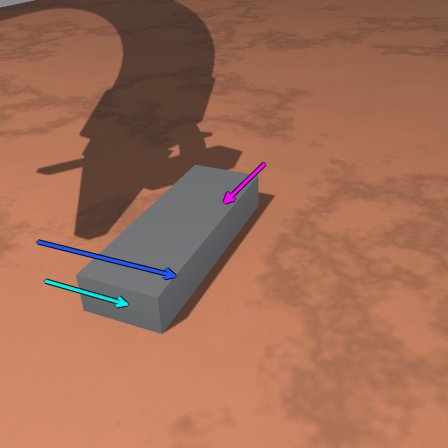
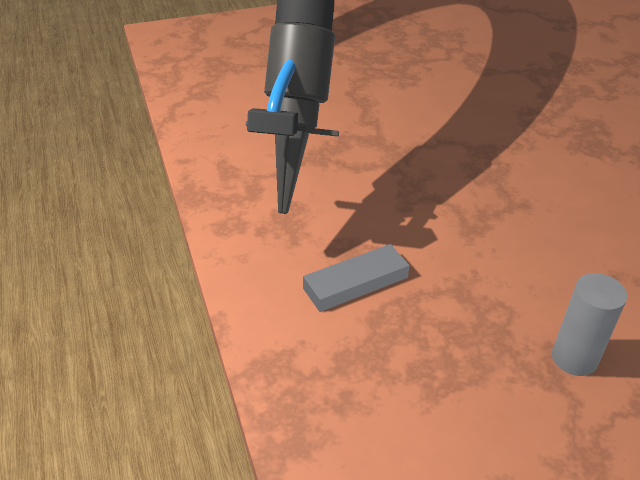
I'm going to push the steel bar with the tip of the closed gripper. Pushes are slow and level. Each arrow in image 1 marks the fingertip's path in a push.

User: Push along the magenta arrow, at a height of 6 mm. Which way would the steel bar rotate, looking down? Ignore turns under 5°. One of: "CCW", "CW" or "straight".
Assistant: straight
